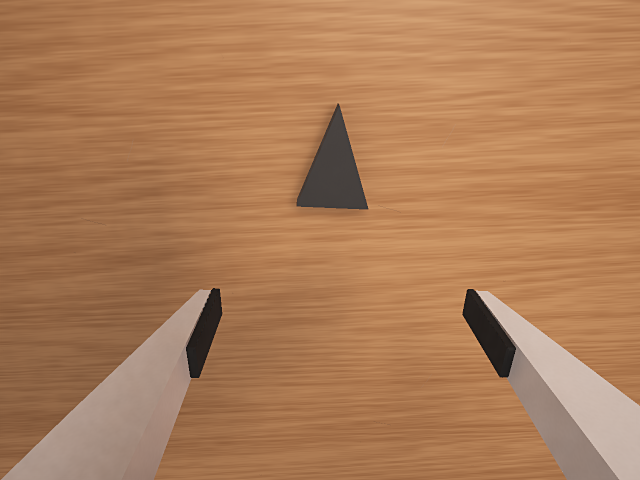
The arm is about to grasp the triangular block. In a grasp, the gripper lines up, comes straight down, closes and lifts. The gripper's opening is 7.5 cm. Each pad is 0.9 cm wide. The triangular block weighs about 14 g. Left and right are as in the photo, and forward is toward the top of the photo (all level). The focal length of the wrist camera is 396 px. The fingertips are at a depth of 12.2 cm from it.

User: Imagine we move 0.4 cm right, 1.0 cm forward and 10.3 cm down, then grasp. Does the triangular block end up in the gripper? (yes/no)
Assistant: no

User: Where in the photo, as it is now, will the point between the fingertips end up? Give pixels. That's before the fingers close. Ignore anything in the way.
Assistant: (337, 181)

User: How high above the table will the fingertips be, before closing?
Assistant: 1.6 cm

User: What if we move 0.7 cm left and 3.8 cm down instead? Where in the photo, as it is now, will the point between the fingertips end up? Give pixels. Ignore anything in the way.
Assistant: (318, 248)

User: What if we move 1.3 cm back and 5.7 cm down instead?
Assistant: (333, 255)

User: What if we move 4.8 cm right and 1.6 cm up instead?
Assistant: (522, 332)

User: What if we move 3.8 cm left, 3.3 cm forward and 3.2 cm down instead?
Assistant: (228, 170)
